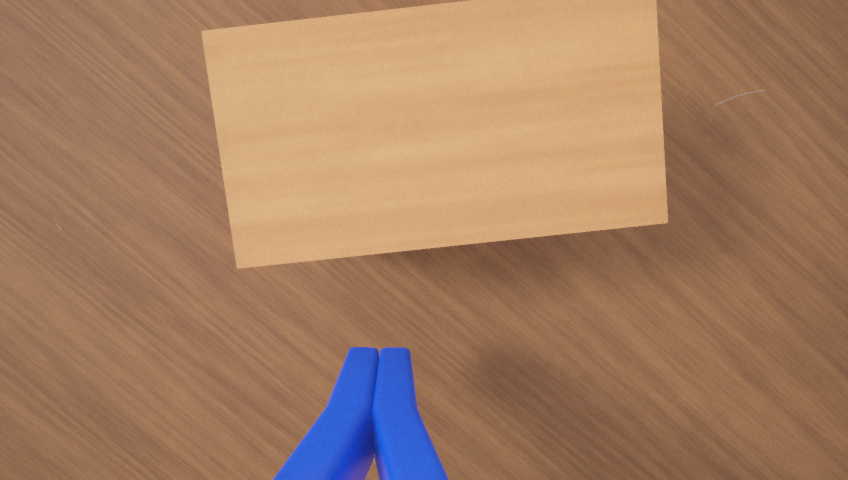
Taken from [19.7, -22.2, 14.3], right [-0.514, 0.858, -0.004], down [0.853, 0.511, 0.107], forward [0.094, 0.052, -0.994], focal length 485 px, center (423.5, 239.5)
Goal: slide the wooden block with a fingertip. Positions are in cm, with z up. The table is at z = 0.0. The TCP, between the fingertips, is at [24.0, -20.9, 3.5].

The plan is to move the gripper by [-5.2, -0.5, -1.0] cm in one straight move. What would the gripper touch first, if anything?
The wooden block
